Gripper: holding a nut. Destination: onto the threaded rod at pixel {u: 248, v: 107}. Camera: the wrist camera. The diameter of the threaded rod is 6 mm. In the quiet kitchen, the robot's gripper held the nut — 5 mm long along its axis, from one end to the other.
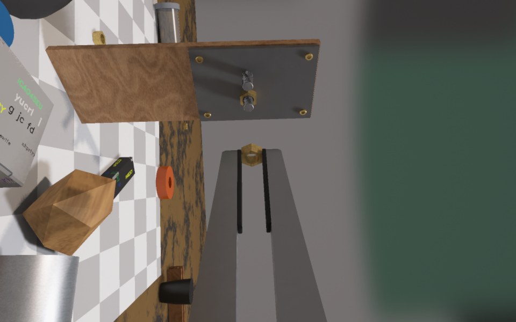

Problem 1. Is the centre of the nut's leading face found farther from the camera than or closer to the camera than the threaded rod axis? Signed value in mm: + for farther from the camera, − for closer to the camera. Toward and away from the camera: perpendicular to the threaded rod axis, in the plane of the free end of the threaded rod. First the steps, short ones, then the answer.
Leading end at [251, 151], threaded rod at [248, 107]
Gap along the axis ≈ 43.1 mm
Pushed straight on, it lands at [250, 98]
Its miss has a component of 9.3 px closer to the camera
Scale that way ≈ 1.44 px/mm
Offset = 9.3 / 1.44 = 6.5 mm
Answer: -6.5
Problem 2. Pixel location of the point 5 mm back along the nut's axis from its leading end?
[251, 158]
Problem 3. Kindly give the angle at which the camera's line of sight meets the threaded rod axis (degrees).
36
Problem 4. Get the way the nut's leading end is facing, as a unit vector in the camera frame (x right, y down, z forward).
[-0.01, -0.73, 0.68]
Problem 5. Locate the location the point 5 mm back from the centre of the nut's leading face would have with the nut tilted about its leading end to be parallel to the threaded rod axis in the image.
[252, 158]
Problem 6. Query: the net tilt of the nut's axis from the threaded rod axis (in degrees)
2
